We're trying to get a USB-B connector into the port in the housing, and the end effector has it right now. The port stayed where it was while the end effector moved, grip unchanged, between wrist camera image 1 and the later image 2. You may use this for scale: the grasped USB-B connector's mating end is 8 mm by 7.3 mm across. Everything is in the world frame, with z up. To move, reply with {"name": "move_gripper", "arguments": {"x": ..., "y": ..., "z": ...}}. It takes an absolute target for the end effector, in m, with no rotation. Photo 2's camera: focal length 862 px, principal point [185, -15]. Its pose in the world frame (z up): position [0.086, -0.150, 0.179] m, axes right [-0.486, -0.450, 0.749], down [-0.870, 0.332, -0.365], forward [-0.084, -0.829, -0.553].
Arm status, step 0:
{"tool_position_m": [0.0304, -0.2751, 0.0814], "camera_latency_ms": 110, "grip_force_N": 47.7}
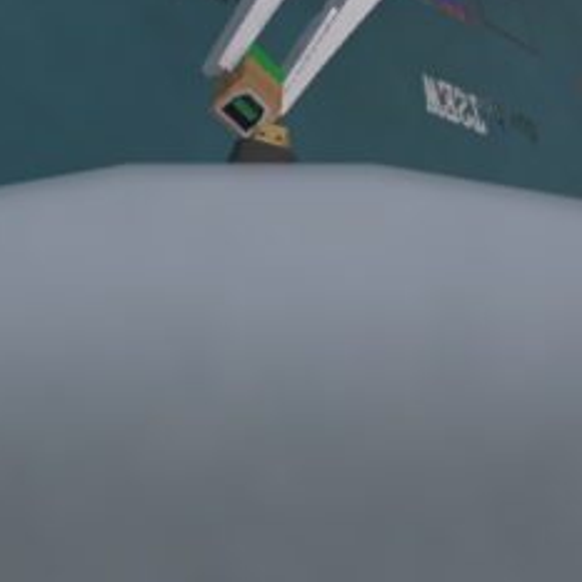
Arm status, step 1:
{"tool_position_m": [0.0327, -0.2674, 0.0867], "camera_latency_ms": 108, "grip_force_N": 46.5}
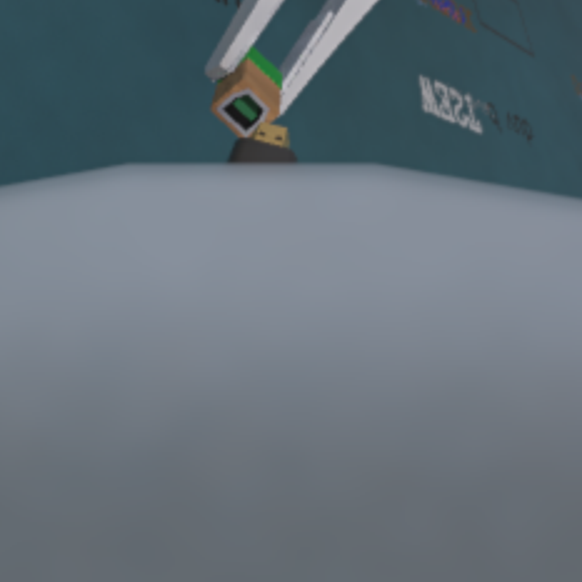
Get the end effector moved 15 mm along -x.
{"name": "move_gripper", "arguments": {"x": 0.0177, "y": -0.2674, "z": 0.0867}}
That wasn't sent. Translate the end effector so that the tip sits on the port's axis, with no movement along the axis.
{"name": "move_gripper", "arguments": {"x": 0.0304, "y": -0.2646, "z": 0.0771}}
